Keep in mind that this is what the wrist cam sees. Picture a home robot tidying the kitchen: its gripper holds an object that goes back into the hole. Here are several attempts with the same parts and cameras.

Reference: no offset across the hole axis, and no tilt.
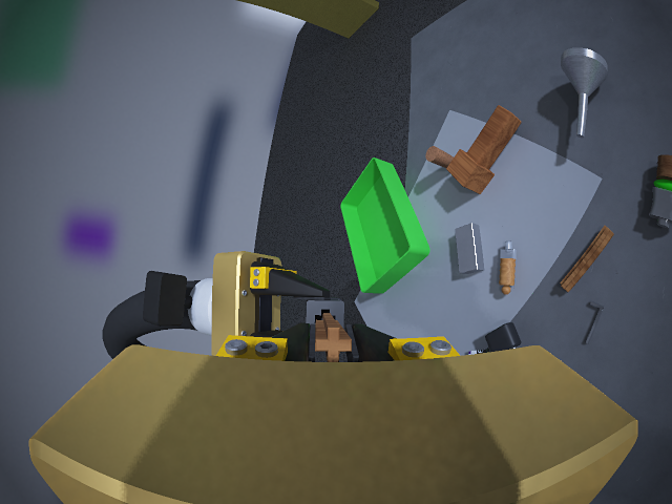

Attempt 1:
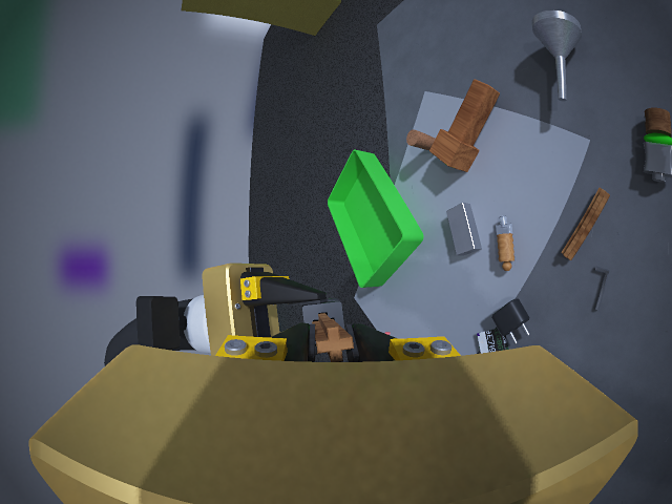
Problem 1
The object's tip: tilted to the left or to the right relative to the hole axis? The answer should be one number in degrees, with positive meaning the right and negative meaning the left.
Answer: -2.1

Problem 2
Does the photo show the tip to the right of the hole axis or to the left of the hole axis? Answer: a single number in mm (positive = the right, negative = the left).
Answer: -1.2

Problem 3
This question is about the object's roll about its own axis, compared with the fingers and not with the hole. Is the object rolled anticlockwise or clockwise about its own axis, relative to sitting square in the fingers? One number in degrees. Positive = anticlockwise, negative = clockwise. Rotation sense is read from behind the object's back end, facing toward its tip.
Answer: 8.4

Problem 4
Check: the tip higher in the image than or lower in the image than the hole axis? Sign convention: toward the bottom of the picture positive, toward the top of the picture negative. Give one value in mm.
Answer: -1.4

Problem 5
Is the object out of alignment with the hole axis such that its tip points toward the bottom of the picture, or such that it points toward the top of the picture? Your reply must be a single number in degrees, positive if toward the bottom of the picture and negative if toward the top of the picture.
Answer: 0.2
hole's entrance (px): (324, 323)
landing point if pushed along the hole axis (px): (322, 321)
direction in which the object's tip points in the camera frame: [-0.10, 0.14, 0.98]

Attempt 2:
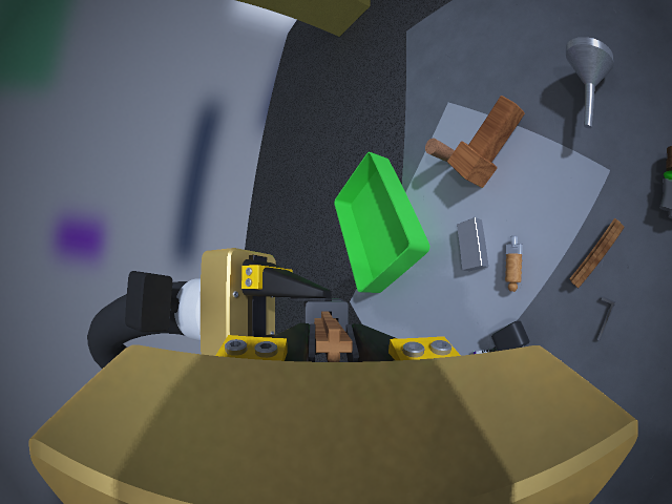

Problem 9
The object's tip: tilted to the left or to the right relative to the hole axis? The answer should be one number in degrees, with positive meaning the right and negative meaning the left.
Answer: 0.9

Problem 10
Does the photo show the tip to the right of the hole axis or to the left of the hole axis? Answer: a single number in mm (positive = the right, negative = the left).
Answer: -1.7

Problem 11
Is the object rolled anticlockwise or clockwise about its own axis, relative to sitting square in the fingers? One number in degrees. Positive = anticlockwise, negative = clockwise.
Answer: 0.0

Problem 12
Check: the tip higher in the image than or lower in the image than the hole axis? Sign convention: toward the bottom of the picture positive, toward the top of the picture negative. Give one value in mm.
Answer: -1.2

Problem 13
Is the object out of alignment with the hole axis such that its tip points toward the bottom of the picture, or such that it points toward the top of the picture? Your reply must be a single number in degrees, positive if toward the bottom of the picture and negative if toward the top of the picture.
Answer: -1.3
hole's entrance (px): (327, 322)
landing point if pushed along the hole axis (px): (324, 321)
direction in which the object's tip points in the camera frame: [-0.08, 0.12, 0.99]

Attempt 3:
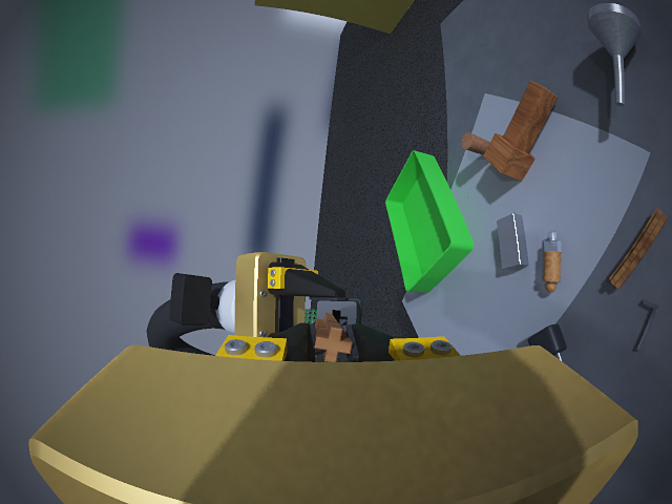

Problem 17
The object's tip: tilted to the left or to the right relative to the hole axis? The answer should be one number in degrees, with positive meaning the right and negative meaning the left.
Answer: -12.8

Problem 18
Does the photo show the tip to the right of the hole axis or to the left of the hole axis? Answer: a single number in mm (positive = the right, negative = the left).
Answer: -3.4

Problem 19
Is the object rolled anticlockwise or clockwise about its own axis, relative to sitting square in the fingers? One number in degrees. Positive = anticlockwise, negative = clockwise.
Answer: -9.5

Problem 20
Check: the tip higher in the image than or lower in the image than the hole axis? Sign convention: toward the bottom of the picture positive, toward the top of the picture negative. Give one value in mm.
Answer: 0.0
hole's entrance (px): (336, 320)
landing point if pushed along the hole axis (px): (331, 320)
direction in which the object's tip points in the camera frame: [-0.07, 0.14, 0.99]
